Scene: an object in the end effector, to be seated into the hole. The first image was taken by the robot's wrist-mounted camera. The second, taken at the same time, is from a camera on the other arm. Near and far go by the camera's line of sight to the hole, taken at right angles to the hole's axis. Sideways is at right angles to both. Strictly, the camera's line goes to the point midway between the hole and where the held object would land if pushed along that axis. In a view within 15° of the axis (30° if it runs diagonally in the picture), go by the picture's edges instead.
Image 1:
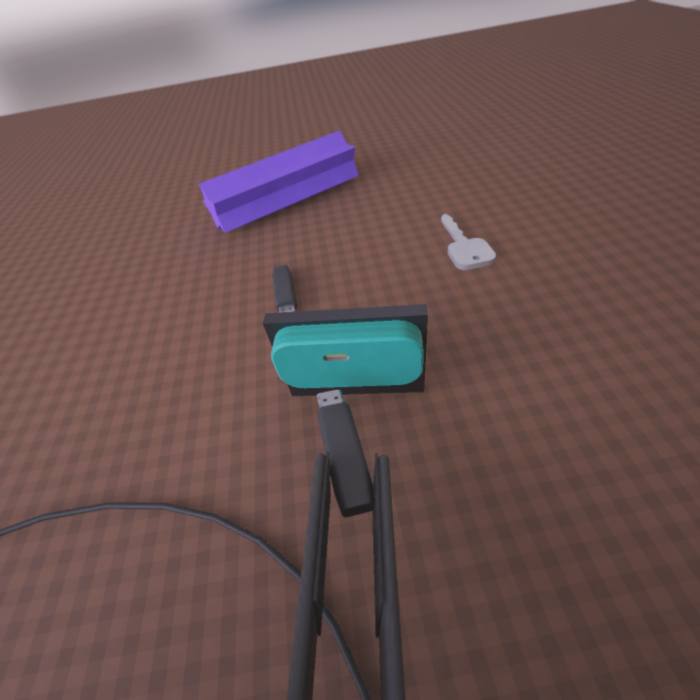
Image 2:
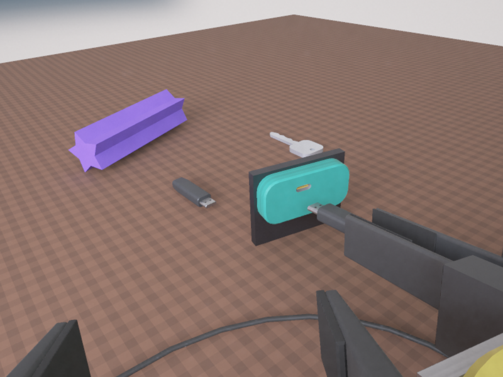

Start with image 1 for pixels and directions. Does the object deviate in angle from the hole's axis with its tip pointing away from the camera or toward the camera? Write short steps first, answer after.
If it were straight, the object would be seen about 56° from end-on
It's seen about 53° from end-on
Its tail end leans 56 - 53 = 3° toward the camera, so its tip points away from the camera
=> Away
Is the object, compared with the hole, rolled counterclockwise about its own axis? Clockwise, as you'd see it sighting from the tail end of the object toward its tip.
No
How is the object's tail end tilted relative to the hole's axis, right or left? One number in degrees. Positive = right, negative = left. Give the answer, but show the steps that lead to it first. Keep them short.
Tip at [328, 393]
30 mm back along its center line: [350, 478]
If it were straight, that would be at [320, 483]
The difference has a component of 29.7 px right
At about 3.64 px/mm, that's 29.7 / 3.64 = 8.2 mm
Its tail end leans asin(8.2 / 30) = 16° that way, so its tip points left
=> +16
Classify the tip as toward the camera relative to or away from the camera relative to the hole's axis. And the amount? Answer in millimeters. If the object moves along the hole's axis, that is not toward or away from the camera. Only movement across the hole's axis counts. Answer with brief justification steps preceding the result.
Image 1: tip at [328, 393], hole at [335, 357]
Image 2: tip at [312, 206], hole at [303, 187]
Let g be the gap along the axis, d the offset away from image 1's camera, and s the offset to the right in image 1
s ≈ -1.3 mm
In image 1 it looks 11.7 mm out along the axis: 0.77 g + 0.64 d = 11.7
In image 2 it looks 4.1 mm across the axis (down is positive): 0.81 d - 0.58 s = 4.1
Solving: g = 11.8 mm, d = 4.1 mm
=> Away, 4.1 mm
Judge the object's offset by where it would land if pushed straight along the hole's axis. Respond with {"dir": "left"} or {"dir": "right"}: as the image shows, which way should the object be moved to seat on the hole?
{"dir": "right"}
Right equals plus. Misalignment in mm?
-1.3 mm
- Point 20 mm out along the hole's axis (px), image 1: [331, 408]
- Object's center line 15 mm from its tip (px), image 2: [336, 217]
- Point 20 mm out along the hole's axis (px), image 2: [325, 206]
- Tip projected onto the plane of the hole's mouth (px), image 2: [299, 195]
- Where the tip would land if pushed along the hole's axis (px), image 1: [331, 364]
